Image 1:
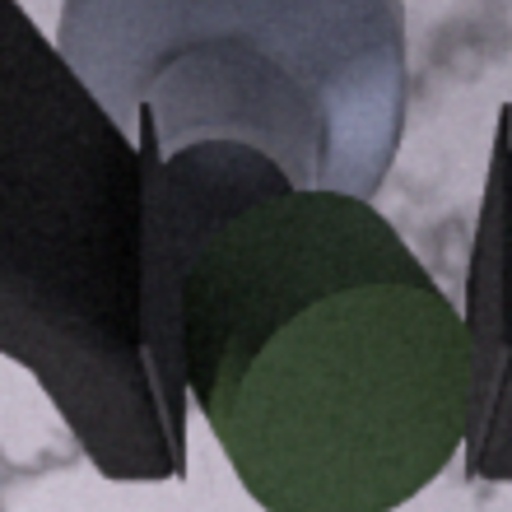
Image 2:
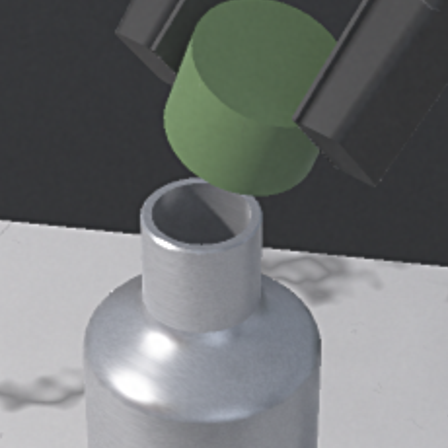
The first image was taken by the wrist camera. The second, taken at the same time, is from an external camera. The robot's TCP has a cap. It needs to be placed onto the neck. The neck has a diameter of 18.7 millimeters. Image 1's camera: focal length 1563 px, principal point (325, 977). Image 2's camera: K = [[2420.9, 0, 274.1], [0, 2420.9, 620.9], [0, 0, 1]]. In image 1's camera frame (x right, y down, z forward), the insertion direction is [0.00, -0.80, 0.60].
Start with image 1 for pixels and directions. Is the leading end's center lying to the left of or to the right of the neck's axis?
right
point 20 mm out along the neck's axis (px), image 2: (200, 104)
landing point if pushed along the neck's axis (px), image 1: (296, 214)
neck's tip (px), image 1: (222, 218)
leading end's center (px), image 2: (240, 133)

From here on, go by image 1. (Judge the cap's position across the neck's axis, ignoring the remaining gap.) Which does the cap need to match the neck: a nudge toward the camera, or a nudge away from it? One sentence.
It needs a nudge away from the camera.

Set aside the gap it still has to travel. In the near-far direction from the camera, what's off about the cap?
It's too near the camera.
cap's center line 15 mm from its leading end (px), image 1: (353, 407)
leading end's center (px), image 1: (294, 316)
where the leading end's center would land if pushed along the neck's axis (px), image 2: (239, 231)
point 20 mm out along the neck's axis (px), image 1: (213, 331)
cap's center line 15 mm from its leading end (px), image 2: (268, 66)
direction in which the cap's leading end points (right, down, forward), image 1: [-0.35, -0.76, 0.55]
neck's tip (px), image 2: (201, 213)
